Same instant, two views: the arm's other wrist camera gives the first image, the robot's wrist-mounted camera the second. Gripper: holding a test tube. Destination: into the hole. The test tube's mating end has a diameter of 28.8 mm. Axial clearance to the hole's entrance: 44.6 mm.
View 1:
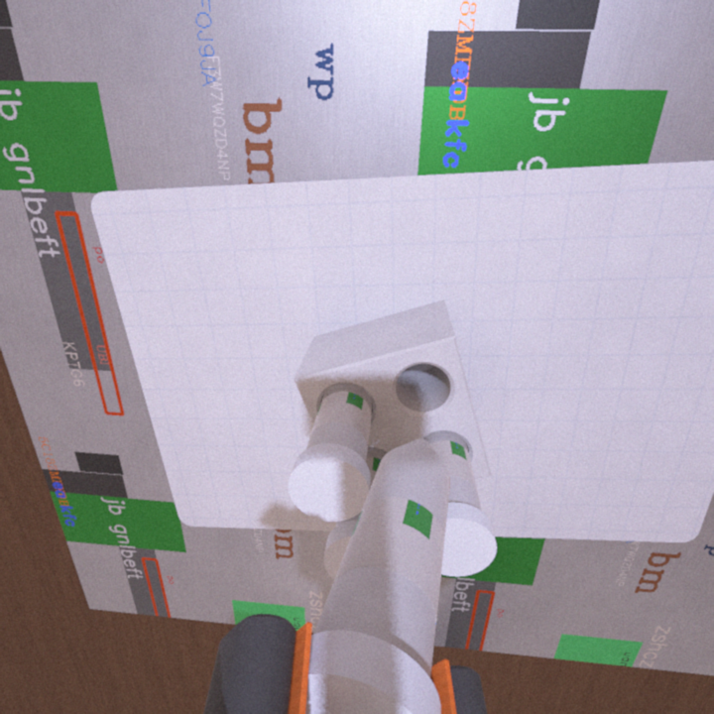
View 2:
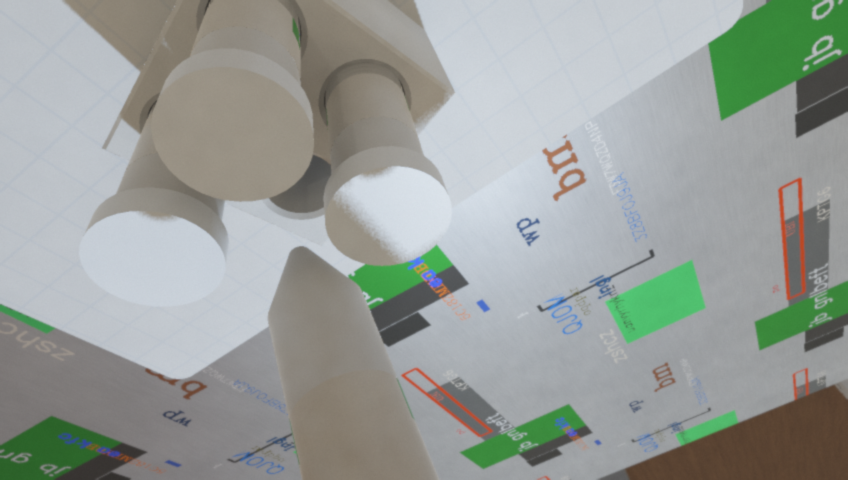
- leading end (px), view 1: (421, 445)
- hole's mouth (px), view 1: (423, 390)
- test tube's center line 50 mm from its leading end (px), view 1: (404, 516)
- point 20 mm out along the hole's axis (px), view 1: (424, 409)
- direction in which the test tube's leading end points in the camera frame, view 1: [0.25, -0.30, 0.92]
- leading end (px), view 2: (299, 254)
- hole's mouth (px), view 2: (301, 187)
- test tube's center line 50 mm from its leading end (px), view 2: (337, 376)
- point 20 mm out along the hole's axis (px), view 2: (301, 218)
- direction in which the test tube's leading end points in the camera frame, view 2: [-0.37, -0.63, 0.68]
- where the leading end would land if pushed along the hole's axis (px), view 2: (299, 177)
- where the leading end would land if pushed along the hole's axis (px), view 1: (418, 396)
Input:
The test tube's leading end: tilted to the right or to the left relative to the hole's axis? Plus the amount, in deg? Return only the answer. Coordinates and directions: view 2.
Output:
left, 11°
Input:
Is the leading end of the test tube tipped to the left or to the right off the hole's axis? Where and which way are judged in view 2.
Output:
left
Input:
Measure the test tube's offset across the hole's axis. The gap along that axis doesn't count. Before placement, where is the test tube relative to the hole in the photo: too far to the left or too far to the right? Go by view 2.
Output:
It's too far to the left.
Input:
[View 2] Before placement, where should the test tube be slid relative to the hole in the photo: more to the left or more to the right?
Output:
It should be slid more to the right.
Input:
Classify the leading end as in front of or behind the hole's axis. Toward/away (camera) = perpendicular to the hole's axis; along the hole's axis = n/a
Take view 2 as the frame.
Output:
in front
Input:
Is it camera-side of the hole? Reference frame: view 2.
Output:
Yes.
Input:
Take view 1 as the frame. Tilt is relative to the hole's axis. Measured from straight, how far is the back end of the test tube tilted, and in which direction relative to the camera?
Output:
7°, toward the camera
